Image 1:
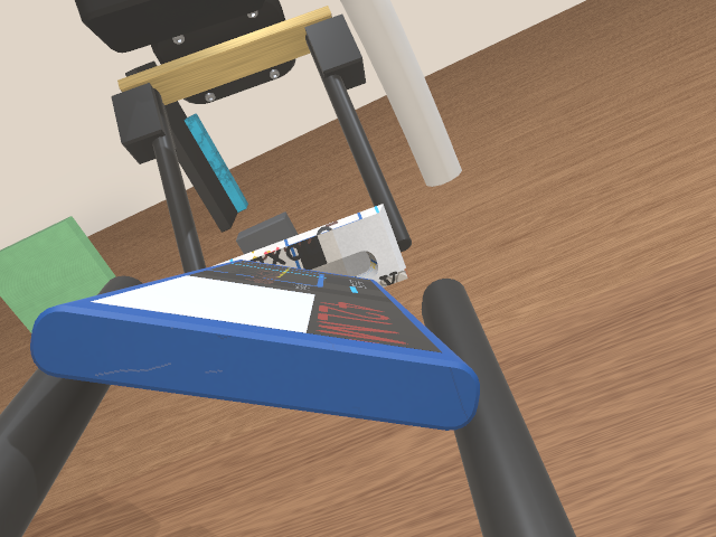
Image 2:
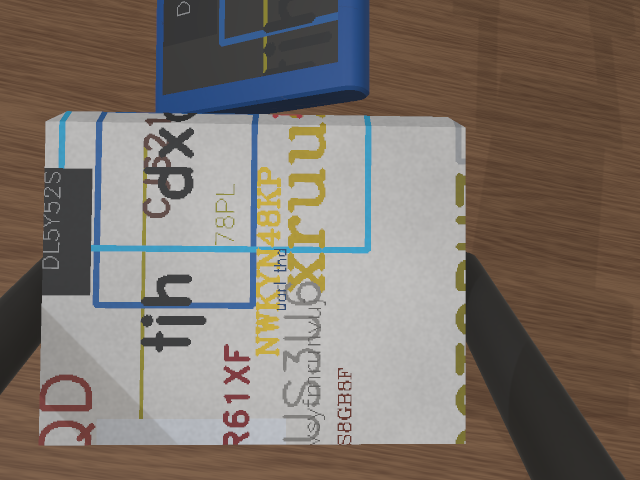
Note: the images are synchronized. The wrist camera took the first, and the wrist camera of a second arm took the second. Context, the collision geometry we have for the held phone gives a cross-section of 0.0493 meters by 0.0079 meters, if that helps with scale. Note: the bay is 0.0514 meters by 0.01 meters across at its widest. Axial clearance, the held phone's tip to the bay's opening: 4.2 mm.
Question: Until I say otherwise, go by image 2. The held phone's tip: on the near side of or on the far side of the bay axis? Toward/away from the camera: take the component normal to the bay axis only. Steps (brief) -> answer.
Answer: Leading end at (253, 110), bay at (259, 133)
Gap along the axis ≈ 4.2 mm
Pushed straight in, it lands at (253, 131)
Its miss has a component of 2.3 px to the near side
Scale that way ≈ 1.14 px/mm
Offset = 2.3 / 1.14 = 2.0 mm
Final answer: near side

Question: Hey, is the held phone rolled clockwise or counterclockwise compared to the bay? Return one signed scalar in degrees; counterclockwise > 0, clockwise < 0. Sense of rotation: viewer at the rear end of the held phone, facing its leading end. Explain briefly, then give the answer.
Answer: Across its leading end, its midline runs from (164, 124) to (363, 93)
Matched to the bay, that would run from (133, 109) to (371, 112)
So it's rolled about 29° clockwise
Final answer: -29

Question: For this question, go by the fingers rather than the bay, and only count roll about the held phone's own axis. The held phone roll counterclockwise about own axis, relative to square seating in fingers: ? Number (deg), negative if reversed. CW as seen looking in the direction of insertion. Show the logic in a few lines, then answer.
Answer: Across its leading end, its midline runs from (164, 124) to (363, 93)
Square in the fingers, that would run from (153, 120) to (369, 99)
So it's rolled about 8° clockwise
Final answer: -8
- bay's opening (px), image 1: (305, 287)
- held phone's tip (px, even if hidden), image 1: (305, 281)
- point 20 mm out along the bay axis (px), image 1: (302, 292)
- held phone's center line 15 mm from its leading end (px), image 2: (253, 37)
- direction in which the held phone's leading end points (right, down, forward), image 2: [0.00, 1.00, -0.04]
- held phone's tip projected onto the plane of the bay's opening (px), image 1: (306, 280)

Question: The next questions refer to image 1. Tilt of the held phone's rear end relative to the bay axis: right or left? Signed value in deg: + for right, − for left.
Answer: 0

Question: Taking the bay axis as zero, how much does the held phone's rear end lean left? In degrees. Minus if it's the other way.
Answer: 0
